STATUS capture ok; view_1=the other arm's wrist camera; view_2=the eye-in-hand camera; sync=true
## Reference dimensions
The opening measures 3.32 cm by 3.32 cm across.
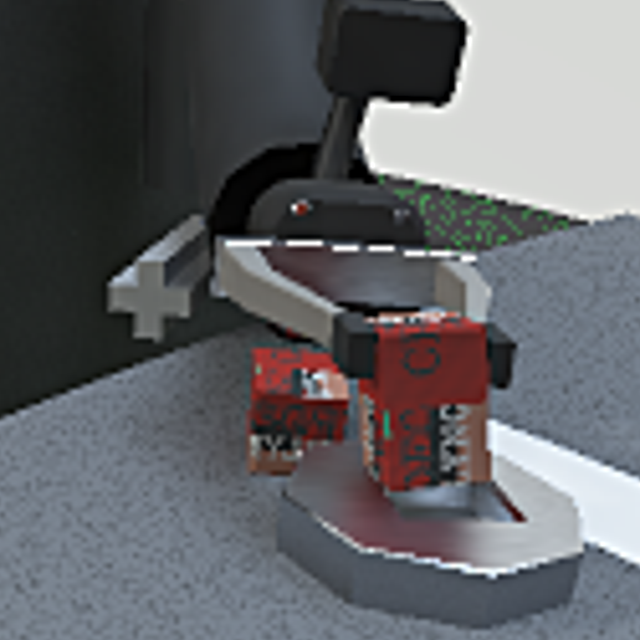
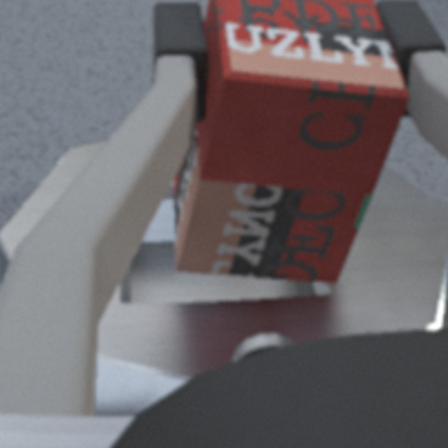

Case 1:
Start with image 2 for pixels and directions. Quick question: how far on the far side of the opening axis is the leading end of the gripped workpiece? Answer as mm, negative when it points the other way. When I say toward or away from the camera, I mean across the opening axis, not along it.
-0.9
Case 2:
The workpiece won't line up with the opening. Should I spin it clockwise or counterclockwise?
Spin it 2° counterclockwise.
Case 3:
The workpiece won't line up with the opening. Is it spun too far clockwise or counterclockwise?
It's spun 2° too far clockwise.
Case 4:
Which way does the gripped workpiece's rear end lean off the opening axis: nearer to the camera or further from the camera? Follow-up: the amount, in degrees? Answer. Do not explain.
8° nearer
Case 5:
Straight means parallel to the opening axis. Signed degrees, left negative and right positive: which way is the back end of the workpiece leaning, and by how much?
+9°
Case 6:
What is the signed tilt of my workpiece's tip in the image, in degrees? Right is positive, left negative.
-9°
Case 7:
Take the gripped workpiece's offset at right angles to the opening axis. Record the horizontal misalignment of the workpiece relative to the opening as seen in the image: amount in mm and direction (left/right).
6.3 mm right
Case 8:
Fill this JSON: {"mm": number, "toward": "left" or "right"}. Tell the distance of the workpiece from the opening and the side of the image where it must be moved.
{"mm": 6.3, "toward": "left"}
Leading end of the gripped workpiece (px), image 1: (425,474)
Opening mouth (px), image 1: (445,491)
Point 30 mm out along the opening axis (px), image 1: (461,393)
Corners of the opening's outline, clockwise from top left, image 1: (374,465), (477,468), (519,518), (408,516)
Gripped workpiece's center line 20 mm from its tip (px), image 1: (422,406)
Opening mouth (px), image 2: (215,238)
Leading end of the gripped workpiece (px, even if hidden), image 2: (250,224)
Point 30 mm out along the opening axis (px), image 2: (222,101)
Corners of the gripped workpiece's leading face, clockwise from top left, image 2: (176,169), (310,182), (329,282), (180,271)
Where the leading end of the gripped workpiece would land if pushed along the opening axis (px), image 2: (248,242)
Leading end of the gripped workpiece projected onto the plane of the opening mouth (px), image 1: (423,487)
